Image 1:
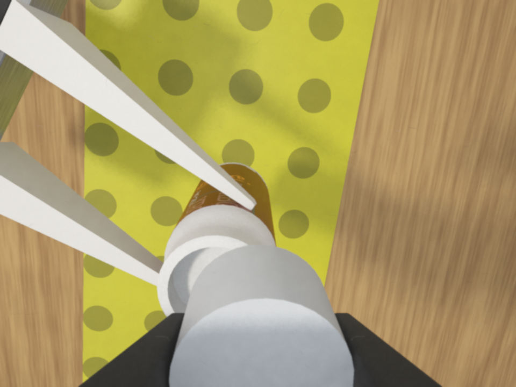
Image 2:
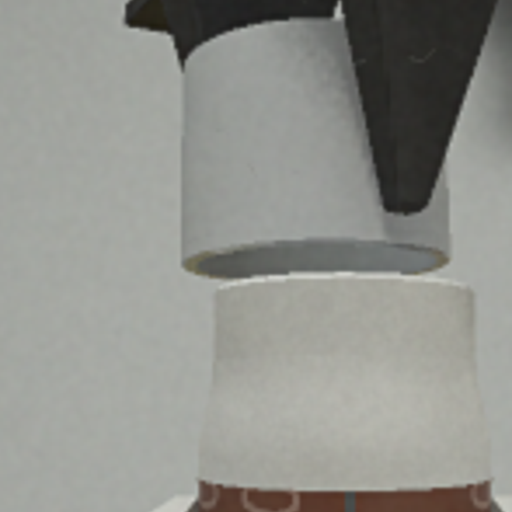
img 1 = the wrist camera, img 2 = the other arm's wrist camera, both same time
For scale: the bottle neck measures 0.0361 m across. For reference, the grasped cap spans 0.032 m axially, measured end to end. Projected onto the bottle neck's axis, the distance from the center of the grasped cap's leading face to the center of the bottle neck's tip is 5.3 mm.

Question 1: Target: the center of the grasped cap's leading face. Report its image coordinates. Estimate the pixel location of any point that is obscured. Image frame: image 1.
(258, 309)
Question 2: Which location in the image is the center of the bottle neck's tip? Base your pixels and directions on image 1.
(216, 291)
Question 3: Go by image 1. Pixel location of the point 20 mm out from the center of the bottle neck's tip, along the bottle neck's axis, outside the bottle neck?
(209, 329)
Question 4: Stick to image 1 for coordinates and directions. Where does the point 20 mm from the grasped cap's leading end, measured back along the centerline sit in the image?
(260, 350)
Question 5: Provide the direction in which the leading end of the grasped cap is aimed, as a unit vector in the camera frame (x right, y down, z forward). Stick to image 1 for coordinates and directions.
[-0.03, -0.25, 0.97]
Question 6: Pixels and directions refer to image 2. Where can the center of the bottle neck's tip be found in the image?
(344, 289)
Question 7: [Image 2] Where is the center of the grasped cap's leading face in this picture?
(316, 265)
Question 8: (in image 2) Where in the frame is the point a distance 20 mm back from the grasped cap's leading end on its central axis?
(314, 140)
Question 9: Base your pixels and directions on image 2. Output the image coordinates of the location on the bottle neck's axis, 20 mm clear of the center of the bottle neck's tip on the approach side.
(344, 150)
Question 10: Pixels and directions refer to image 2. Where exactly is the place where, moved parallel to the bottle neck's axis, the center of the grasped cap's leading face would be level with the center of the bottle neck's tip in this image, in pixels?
(316, 299)
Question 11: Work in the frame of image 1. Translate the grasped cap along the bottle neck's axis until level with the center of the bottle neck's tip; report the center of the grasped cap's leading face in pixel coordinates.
(258, 300)
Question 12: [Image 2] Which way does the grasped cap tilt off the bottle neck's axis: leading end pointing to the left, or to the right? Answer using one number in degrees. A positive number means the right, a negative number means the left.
1
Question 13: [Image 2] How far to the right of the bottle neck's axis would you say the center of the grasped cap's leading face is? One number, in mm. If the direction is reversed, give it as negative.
-4.1
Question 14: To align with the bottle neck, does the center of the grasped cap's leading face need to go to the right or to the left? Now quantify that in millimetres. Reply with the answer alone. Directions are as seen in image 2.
4.1 mm right
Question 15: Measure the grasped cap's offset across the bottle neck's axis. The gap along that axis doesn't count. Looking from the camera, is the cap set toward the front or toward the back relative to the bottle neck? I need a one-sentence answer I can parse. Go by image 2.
It is set toward the back.
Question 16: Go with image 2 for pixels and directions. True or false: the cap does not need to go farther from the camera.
True
